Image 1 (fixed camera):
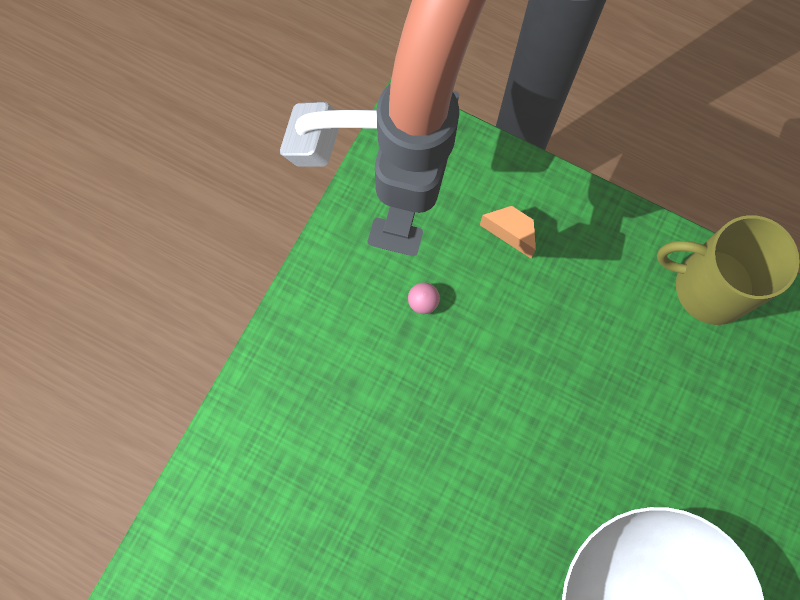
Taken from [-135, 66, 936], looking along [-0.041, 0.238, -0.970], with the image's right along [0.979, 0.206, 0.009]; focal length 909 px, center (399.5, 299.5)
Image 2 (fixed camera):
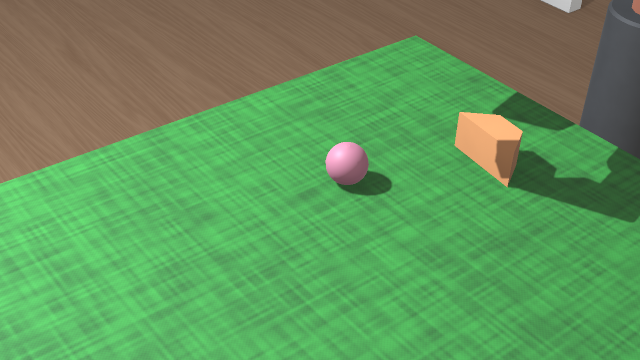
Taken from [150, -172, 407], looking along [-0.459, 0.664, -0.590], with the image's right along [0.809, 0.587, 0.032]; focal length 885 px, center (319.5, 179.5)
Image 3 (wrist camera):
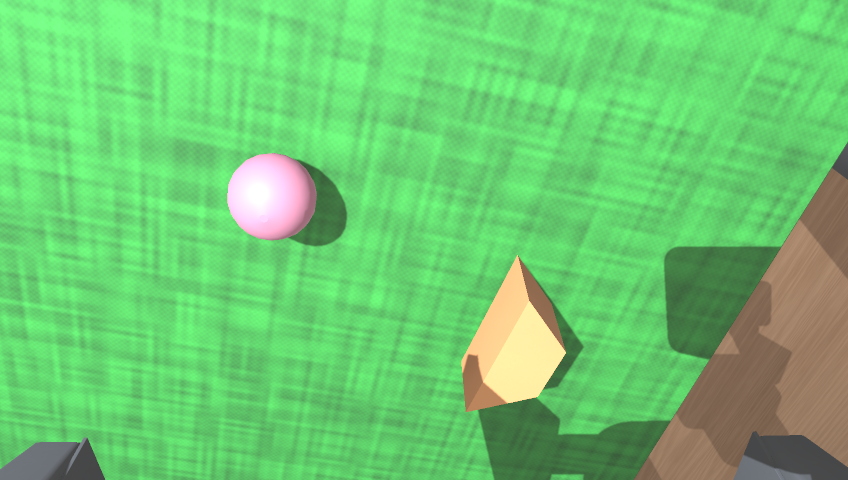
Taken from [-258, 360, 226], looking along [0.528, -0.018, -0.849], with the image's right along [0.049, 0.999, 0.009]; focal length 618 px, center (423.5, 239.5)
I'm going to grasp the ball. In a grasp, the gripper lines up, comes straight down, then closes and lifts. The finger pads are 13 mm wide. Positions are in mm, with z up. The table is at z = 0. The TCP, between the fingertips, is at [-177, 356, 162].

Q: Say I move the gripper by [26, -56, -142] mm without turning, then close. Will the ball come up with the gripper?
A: Yes.

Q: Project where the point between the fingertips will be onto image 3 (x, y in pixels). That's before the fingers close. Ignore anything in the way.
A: [274, 197]

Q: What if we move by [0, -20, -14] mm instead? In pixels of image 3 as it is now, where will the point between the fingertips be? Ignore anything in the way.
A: [307, 401]

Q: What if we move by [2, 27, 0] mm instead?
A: [592, 463]

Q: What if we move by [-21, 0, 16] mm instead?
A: [413, 456]

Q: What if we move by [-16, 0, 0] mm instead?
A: [416, 391]
